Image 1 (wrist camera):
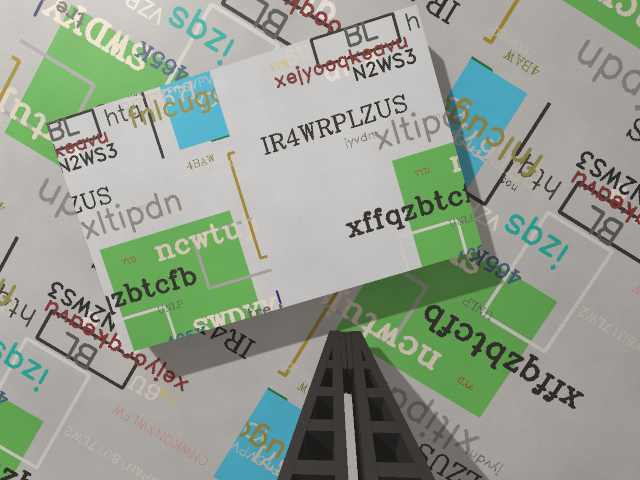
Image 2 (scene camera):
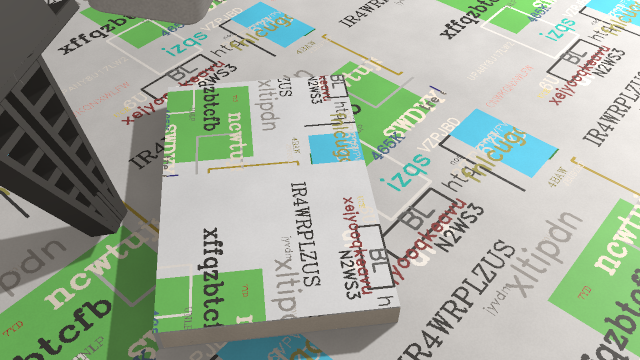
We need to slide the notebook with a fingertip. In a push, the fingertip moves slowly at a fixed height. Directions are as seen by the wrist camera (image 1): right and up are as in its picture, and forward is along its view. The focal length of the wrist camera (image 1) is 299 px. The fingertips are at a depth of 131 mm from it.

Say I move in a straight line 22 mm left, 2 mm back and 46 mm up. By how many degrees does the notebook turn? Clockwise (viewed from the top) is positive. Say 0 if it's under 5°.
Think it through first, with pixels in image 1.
The push goes from (344, 343) to (294, 239).
In image 1, it goes mostly up.
The center of mass is at (267, 188).
The push's line passes through the center of mass.
Pushing up, through the center of mass, slides it with almost no turn.
Answer: 0
